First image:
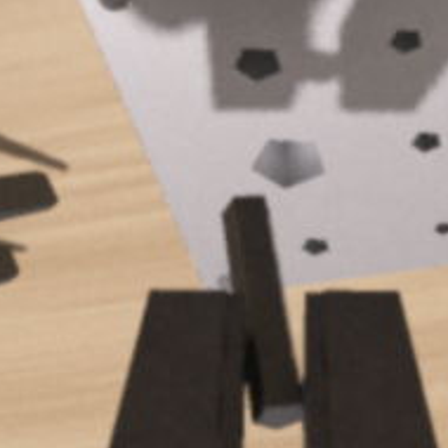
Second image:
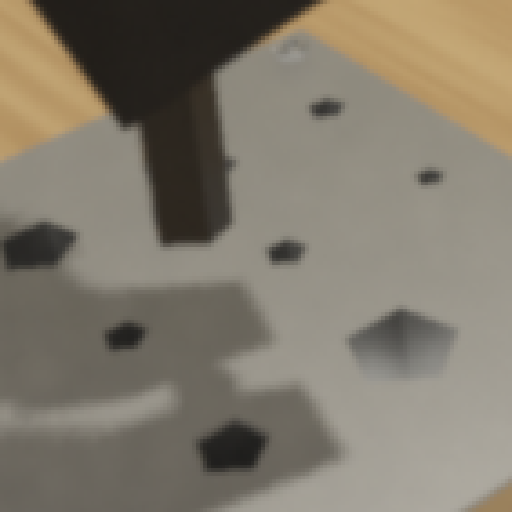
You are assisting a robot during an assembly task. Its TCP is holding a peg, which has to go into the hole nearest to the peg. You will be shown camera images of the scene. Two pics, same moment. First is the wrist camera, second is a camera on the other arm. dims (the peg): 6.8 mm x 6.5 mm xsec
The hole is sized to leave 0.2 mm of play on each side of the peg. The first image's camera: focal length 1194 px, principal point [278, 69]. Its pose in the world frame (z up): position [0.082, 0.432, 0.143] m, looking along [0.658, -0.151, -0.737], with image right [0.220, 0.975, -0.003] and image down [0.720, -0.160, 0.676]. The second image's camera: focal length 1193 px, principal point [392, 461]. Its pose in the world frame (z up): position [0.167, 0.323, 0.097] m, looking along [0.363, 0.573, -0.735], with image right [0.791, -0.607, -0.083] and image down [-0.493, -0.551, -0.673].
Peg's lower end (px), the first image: [246, 206]
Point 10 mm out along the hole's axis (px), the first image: [256, 113]
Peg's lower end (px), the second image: [191, 230]
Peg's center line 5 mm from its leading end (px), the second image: [182, 173]
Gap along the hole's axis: 26.5 mm
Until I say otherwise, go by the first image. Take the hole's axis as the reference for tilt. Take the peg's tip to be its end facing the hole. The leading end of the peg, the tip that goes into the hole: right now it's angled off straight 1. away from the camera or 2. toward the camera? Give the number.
2
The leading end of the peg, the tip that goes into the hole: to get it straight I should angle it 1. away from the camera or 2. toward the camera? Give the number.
1
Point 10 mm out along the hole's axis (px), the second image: [212, 372]
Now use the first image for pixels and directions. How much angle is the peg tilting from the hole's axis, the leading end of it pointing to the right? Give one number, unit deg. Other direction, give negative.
-9
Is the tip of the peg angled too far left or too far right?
Too far left
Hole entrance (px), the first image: [257, 65]
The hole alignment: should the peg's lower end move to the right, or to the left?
Right
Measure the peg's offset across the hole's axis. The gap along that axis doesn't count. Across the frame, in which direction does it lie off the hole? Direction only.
left
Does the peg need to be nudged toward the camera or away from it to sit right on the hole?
Toward it
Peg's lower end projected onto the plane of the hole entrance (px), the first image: [250, 71]
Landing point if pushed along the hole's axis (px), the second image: [246, 448]
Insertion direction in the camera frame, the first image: [0.00, -0.68, 0.74]
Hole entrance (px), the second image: [231, 445]
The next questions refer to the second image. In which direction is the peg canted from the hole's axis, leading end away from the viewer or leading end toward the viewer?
Toward
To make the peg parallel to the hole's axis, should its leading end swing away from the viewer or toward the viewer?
Away
